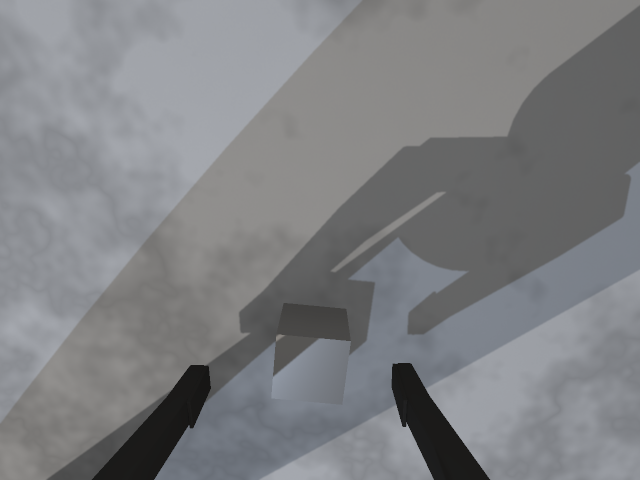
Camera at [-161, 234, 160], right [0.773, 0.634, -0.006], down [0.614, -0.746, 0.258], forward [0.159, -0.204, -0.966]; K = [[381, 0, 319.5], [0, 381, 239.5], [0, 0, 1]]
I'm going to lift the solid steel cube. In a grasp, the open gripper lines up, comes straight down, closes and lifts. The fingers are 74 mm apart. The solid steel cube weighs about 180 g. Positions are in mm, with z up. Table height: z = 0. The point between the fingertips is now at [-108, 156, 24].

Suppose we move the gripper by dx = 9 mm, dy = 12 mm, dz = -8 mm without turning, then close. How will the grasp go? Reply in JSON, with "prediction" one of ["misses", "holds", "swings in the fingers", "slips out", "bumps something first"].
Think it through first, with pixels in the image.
Open fingertips: [249, 357] and [423, 356]
Their height above the table: 16 mm
Way in: clear.
The fingers overlap it by 12 mm from their tips.
Width at the pads: 28 mm
Once gripped, the pads press on it head-on.
Weight: about 180 g
Center of mass: [311, 350], 2 mm horizontally from the middle of where it's gripped
The pads can hold that.
Answer: {"prediction": "holds"}
